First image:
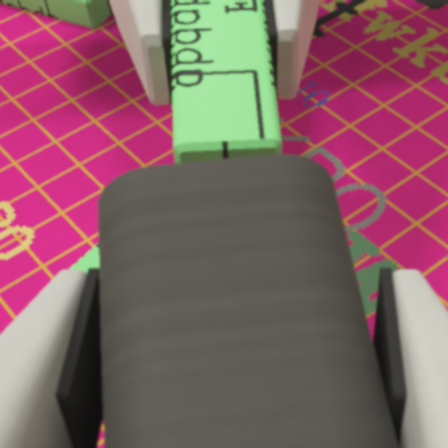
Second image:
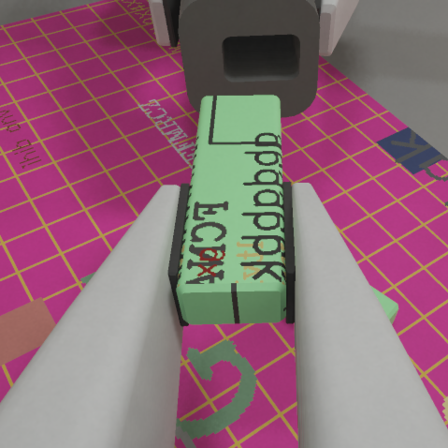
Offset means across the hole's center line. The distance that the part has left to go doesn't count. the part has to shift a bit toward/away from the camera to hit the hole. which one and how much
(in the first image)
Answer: toward, 3.7 mm

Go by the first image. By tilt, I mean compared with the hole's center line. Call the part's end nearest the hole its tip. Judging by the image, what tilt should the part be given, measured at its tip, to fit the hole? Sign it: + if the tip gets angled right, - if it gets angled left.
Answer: 3°

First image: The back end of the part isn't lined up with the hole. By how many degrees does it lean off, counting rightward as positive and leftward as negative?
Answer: +3°

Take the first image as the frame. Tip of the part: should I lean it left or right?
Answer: Right.

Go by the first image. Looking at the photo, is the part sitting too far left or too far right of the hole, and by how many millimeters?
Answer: Too far right, 4.9 mm

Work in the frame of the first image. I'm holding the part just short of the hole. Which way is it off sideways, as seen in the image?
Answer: Right.
